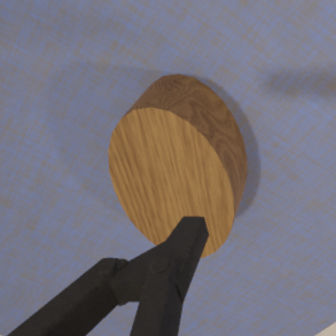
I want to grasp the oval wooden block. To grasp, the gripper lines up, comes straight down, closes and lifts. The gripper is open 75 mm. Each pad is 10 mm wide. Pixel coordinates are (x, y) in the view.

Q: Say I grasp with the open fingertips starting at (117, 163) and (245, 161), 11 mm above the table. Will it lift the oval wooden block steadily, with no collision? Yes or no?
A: Yes
